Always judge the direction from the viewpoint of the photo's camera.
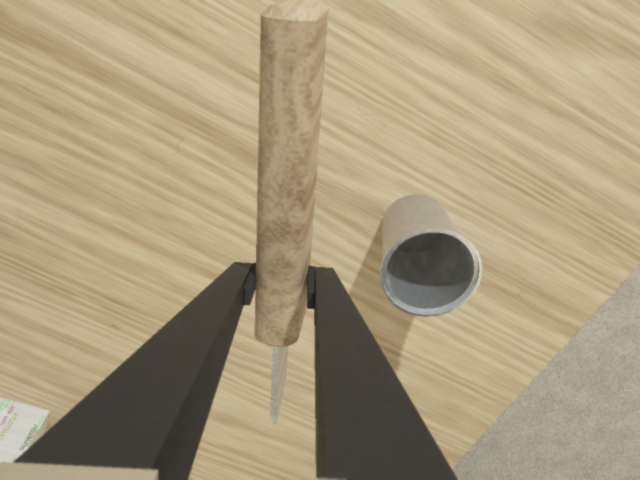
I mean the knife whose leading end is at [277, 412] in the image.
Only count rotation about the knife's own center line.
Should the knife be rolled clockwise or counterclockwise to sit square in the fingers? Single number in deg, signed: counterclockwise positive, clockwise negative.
+6.8
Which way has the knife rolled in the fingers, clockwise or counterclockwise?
clockwise
